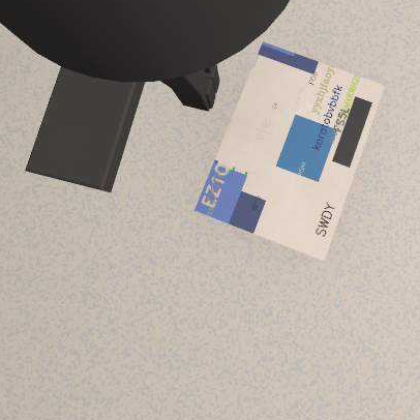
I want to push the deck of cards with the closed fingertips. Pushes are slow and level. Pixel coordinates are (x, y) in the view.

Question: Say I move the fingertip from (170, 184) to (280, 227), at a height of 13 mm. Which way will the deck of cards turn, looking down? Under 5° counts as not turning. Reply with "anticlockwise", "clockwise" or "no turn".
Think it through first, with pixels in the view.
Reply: In the view, it goes mostly right.
The center of mass is at (290, 150).
The push's line passes below the center of mass.
Pushing right, below the center of mass, turns it counterclockwise.
Answer: anticlockwise
